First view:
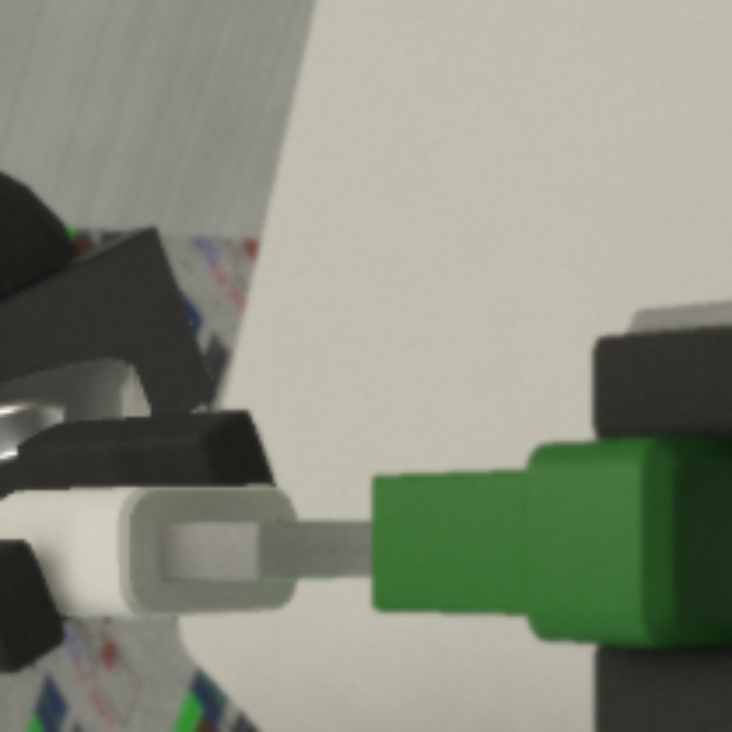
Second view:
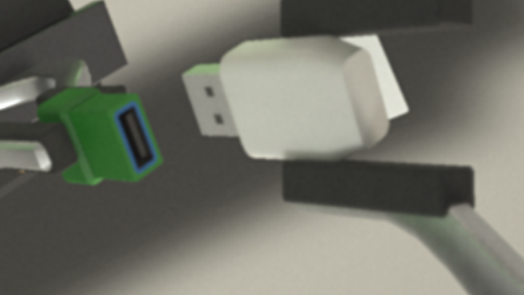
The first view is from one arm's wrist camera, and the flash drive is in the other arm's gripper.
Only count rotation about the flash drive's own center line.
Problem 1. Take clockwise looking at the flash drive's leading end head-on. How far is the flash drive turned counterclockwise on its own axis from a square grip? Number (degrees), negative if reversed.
-25
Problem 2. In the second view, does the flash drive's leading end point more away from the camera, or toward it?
Away
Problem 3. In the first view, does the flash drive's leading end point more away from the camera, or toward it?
Toward
